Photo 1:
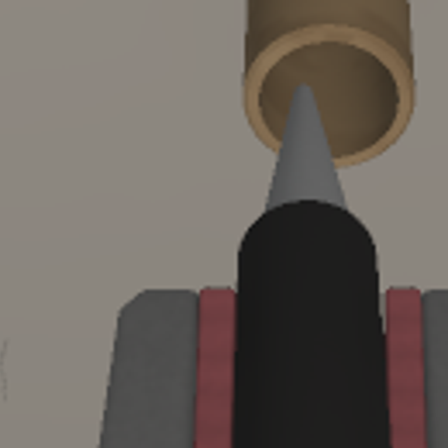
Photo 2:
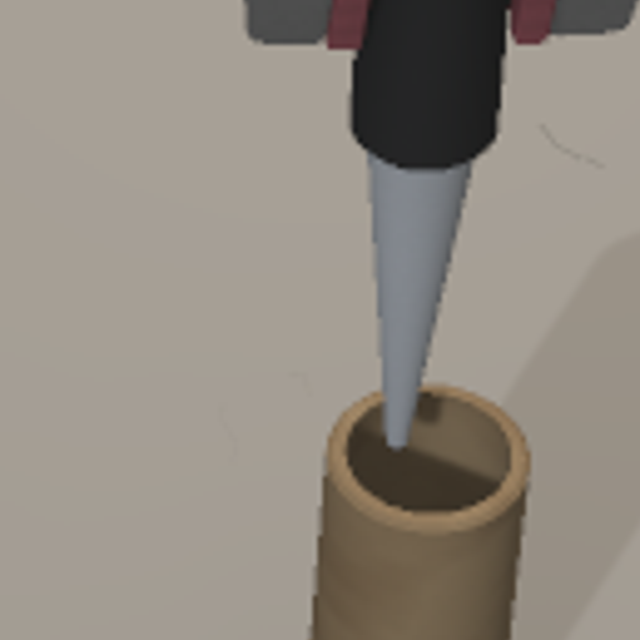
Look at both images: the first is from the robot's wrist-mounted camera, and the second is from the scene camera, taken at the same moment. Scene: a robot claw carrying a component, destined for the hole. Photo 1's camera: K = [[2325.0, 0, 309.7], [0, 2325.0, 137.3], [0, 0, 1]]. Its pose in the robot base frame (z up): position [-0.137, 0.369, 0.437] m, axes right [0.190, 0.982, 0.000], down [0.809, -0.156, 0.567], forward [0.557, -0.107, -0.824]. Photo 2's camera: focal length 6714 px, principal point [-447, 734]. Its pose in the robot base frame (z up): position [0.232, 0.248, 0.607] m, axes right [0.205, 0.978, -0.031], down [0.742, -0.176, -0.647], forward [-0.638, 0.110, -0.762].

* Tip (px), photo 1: [303, 92]
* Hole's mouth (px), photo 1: [329, 101]
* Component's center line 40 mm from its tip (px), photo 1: [310, 387]
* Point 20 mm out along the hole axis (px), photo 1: [331, 264]
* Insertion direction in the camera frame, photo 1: [0.00, -0.57, 0.82]
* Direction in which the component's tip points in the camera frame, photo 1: [-0.01, -0.45, 0.89]
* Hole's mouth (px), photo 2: [428, 453]
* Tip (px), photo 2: [396, 441]
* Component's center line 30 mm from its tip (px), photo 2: [428, 58]
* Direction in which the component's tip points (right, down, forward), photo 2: [0.02, 0.74, 0.67]
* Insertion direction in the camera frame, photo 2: [0.03, 0.65, 0.76]
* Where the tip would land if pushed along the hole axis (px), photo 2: [396, 443]
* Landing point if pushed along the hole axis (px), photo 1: [303, 91]
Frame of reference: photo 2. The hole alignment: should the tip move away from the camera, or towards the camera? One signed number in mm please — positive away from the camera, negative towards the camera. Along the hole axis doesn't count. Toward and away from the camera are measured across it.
-1
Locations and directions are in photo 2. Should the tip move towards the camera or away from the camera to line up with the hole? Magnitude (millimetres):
Towards, 1 mm
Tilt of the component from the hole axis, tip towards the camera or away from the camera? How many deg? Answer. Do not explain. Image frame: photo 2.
Towards, 8 degrees
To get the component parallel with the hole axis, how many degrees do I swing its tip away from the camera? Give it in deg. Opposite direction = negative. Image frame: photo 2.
8
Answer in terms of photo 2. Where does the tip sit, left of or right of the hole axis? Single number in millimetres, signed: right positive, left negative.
-2
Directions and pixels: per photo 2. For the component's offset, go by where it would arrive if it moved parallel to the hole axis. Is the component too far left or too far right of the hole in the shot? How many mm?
Left, 2 mm
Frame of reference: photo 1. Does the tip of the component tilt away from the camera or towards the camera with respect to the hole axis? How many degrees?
Away, 8 degrees
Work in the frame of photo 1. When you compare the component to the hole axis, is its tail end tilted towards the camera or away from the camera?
Towards
